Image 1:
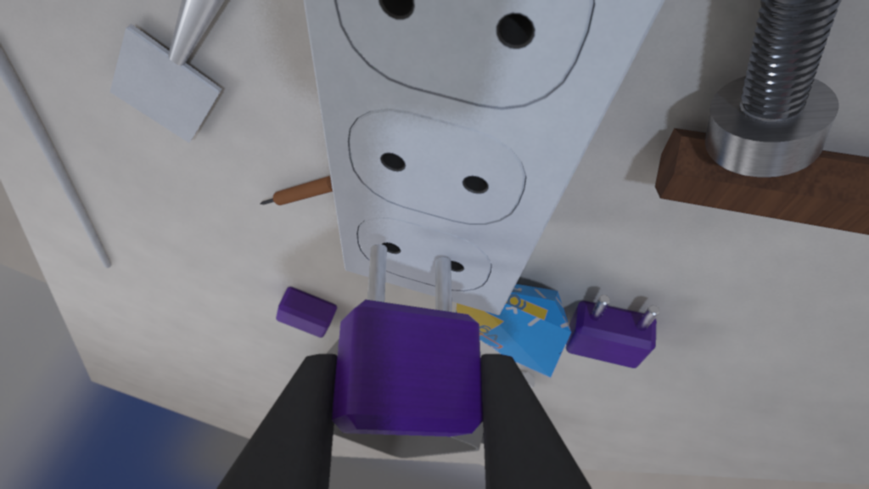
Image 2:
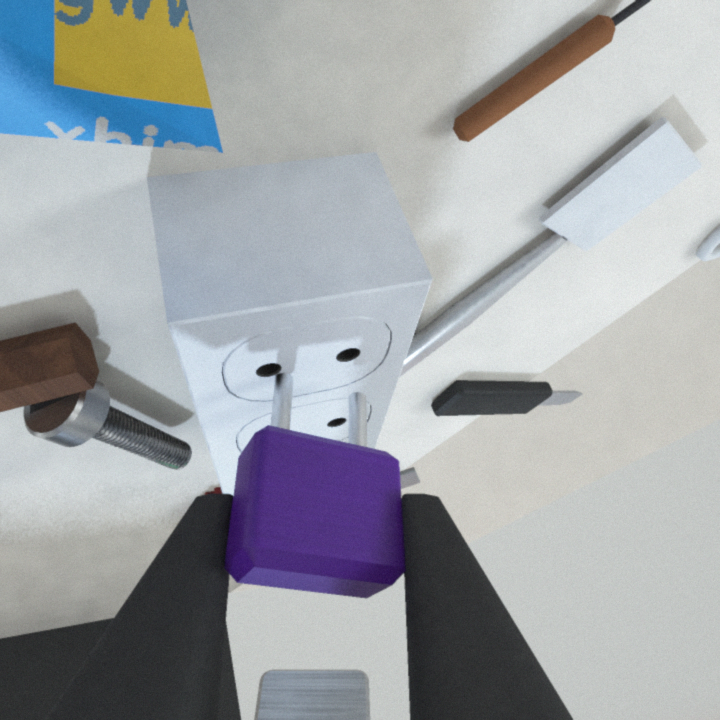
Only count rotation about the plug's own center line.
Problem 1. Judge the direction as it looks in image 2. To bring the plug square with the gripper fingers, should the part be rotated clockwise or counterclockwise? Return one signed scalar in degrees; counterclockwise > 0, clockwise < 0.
25
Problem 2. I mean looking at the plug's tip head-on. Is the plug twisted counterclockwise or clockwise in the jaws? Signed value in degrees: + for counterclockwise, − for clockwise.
25
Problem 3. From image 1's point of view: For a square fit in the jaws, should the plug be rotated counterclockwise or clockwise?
Counterclockwise
